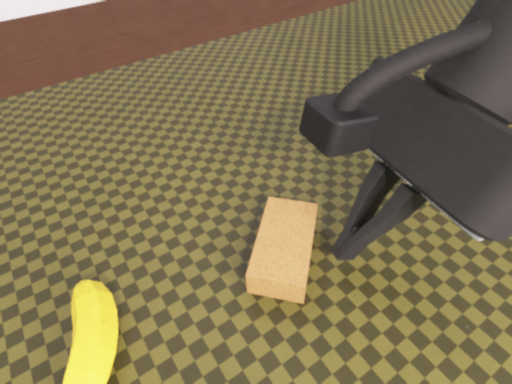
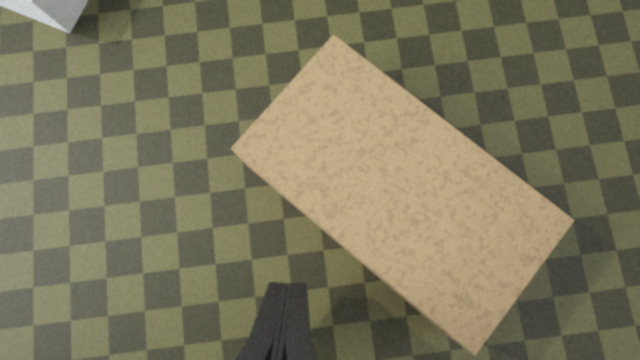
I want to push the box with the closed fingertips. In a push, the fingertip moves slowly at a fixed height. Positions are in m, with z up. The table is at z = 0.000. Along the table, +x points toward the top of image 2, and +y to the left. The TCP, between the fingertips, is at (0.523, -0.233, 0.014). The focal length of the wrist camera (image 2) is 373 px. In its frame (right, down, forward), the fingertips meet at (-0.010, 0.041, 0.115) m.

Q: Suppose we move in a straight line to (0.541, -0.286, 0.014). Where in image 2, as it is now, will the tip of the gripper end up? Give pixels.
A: (457, 249)

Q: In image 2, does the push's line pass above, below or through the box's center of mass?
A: Below it

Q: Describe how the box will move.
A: It slides, and turns counterclockwise by about 35° (seen from above).

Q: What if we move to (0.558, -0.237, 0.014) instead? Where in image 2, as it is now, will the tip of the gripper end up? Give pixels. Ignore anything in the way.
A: (302, 197)

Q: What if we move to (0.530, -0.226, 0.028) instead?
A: (258, 294)
